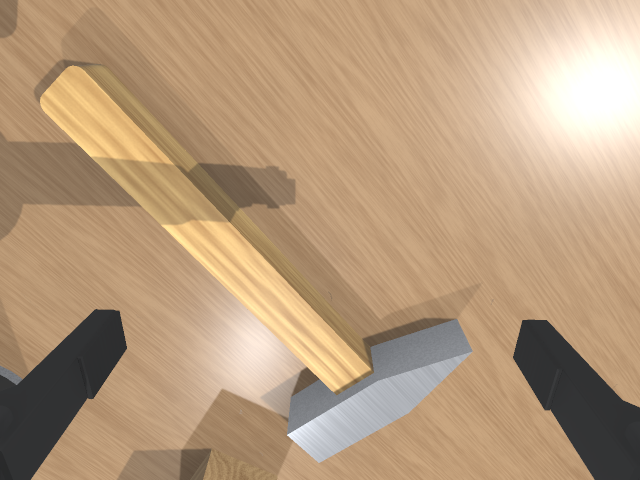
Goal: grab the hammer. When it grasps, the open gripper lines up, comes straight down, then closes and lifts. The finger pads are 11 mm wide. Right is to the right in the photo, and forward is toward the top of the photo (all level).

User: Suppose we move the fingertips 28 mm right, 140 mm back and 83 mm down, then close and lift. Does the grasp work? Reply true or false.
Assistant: false

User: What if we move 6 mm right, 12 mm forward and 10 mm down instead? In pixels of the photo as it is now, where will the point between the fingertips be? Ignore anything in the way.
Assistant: (342, 270)

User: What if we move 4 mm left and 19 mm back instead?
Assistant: (306, 394)

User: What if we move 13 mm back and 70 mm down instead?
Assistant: (321, 255)

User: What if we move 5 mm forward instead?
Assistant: (320, 316)
